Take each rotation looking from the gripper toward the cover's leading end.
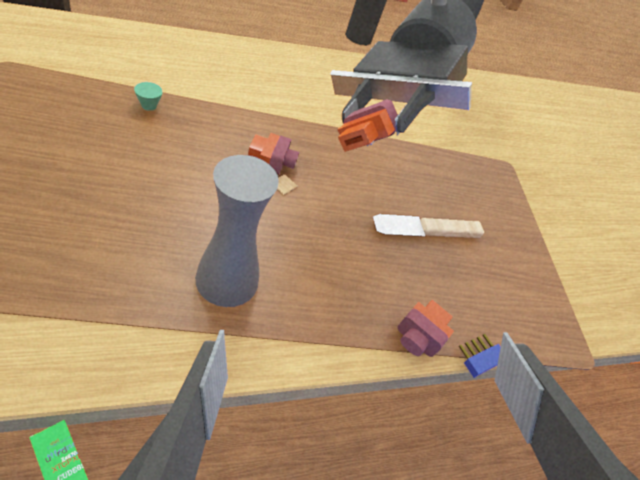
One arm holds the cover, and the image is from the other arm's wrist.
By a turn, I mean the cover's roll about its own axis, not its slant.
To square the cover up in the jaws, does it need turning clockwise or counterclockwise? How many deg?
counterclockwise, 24°
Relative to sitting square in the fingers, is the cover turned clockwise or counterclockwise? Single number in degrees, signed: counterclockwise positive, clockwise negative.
-24
